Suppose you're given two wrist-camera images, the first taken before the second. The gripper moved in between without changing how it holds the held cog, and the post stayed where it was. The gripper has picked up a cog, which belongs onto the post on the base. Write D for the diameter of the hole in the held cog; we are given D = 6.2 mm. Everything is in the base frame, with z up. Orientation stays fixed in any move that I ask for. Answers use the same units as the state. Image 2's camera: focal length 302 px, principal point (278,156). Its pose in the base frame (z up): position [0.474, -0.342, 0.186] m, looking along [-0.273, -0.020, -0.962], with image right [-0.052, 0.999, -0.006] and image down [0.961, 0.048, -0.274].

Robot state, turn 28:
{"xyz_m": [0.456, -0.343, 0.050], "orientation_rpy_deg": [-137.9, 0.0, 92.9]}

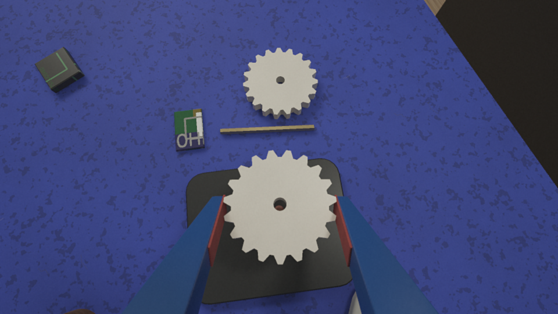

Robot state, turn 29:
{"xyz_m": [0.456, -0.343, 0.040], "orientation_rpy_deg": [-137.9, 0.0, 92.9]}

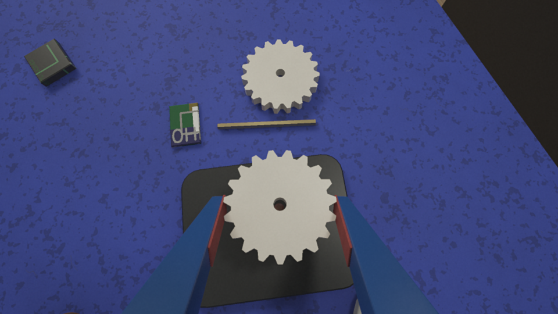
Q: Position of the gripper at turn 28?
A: [0.456, -0.343, 0.050]
